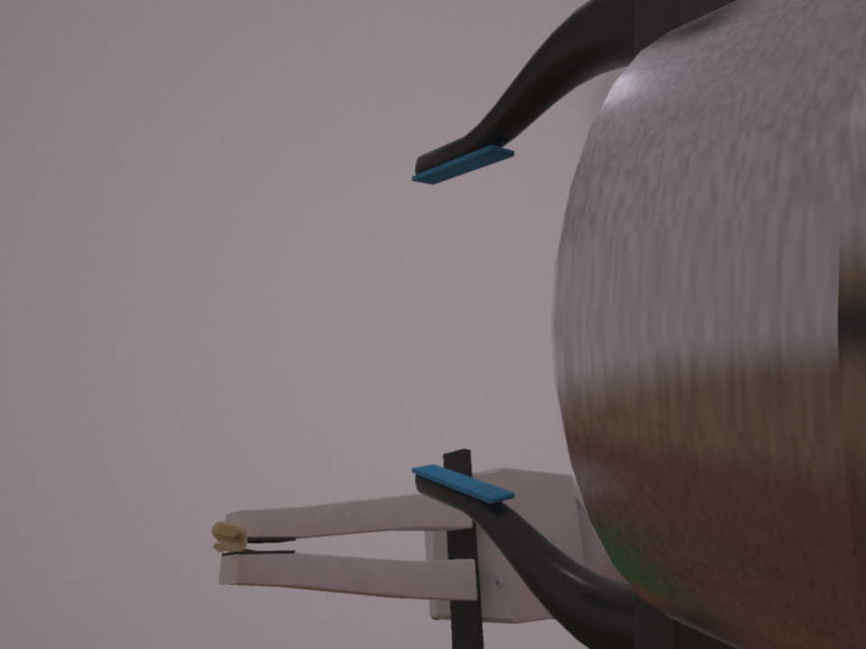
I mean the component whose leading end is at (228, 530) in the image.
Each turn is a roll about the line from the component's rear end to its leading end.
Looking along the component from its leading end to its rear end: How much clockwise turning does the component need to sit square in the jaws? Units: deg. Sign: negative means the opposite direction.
-12

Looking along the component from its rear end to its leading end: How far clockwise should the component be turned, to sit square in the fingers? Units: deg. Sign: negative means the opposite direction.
12
